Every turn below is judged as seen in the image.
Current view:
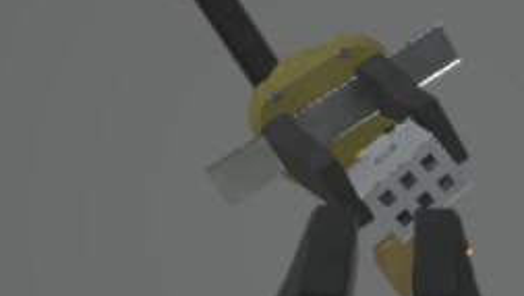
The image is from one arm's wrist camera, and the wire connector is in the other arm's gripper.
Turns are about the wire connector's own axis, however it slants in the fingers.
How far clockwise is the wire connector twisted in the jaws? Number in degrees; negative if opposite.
-9

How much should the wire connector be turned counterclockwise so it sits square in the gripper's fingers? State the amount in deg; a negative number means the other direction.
-9
